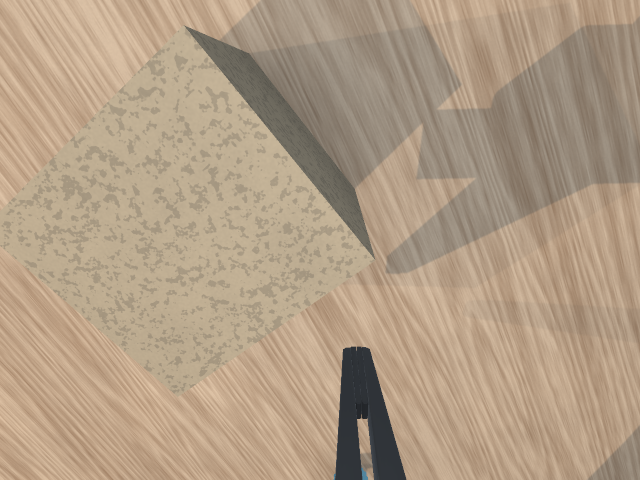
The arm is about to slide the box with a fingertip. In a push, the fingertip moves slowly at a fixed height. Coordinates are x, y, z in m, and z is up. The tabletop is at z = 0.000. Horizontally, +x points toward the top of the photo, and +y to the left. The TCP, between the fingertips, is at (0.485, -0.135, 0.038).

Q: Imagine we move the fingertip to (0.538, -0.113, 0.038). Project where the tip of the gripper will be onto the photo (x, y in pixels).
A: (295, 223)

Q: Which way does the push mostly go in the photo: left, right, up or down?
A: up

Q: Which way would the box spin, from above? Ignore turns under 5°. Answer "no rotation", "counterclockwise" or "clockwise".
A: counterclockwise

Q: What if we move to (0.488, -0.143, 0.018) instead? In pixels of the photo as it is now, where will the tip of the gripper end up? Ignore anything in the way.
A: (372, 318)
